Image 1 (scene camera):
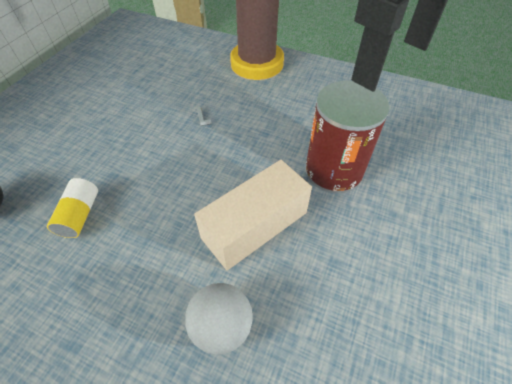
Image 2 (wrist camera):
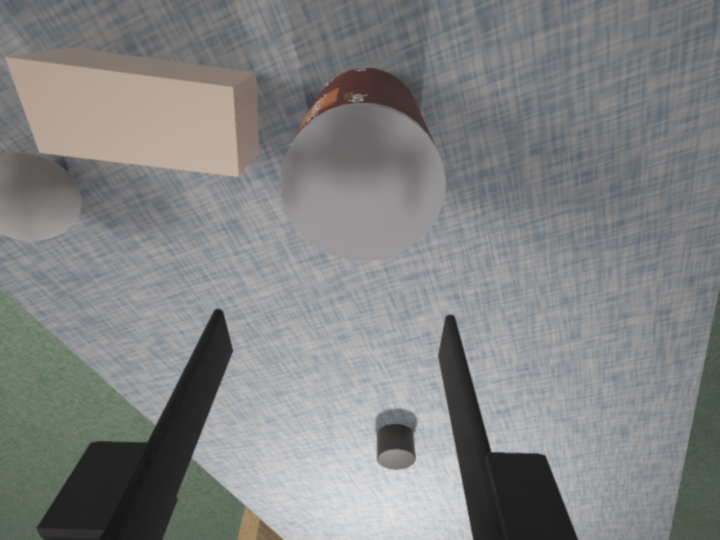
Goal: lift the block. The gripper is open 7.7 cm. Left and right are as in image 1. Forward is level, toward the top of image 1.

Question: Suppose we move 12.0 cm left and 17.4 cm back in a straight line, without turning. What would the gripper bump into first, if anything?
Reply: Nothing
